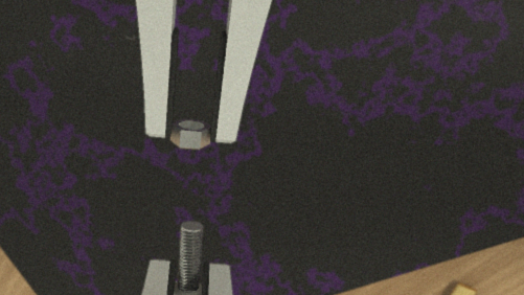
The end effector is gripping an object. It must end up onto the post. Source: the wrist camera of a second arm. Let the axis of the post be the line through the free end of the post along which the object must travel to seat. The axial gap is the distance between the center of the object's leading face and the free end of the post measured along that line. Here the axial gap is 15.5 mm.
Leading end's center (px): (190, 142)
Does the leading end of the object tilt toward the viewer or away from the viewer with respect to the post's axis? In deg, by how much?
Away, 2.3°
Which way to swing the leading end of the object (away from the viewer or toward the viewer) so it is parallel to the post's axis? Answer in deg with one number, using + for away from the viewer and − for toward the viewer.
-2.3
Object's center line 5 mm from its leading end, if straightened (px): (191, 125)
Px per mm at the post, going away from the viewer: 1.7
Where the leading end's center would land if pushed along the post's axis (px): (187, 194)
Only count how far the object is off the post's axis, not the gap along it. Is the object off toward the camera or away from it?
away
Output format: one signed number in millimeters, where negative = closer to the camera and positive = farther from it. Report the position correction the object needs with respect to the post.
-20.4
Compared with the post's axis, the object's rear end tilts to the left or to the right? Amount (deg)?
Right, 1.6°
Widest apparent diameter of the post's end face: 22 px
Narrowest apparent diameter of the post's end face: 10 px
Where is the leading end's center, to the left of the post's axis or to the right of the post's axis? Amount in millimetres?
Left, 1.9 mm
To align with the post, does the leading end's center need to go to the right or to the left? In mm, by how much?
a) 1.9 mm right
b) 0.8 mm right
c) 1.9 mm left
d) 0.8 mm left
a
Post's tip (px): (192, 225)
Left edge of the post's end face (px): (180, 224)
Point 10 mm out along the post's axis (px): (194, 189)
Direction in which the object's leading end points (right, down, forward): [-0.06, 0.87, 0.49]
